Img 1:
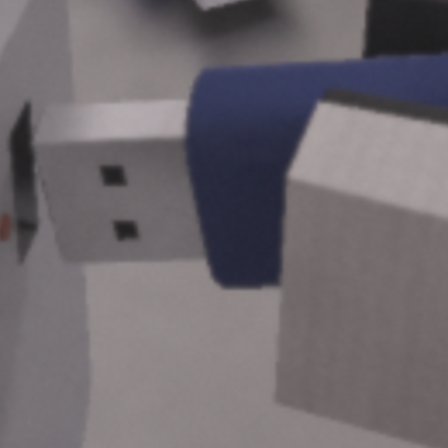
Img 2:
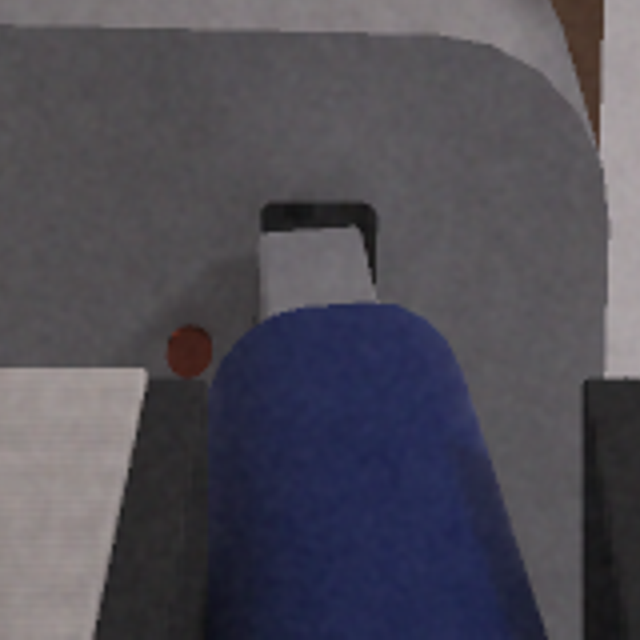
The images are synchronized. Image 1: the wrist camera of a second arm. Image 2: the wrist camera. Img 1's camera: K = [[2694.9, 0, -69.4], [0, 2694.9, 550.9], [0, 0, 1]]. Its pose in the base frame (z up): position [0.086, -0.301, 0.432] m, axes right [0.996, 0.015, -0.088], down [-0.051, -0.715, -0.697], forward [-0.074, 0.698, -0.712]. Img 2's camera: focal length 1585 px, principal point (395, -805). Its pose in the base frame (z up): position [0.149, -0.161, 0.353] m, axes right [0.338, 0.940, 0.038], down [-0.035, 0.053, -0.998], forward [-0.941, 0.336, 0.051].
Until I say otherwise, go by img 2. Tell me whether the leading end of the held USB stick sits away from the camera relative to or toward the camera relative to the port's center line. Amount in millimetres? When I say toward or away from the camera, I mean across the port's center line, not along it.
0 mm
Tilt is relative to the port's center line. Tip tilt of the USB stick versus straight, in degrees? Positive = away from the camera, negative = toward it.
+8°
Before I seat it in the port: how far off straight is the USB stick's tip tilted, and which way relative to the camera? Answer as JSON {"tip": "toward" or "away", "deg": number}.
{"tip": "away", "deg": 8}
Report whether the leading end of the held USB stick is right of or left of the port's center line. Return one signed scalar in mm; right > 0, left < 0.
0
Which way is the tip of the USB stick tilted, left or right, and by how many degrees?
Left, 5 degrees
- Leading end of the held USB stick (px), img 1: (51, 186)
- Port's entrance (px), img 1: (24, 183)
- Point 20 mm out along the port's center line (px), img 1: (283, 218)
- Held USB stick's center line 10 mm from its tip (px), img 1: (181, 181)
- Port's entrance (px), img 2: (313, 350)
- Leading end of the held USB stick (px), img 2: (309, 381)
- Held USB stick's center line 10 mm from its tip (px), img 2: (330, 528)
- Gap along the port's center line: 2 mm
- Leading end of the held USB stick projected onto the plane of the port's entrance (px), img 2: (310, 346)
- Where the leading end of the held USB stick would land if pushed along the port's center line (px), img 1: (23, 182)
